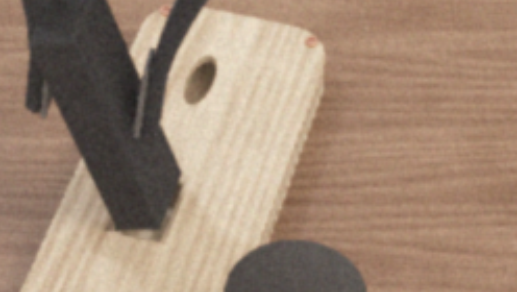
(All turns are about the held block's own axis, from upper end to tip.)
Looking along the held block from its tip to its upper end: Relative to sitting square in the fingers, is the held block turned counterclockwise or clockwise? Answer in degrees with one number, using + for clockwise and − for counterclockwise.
-7
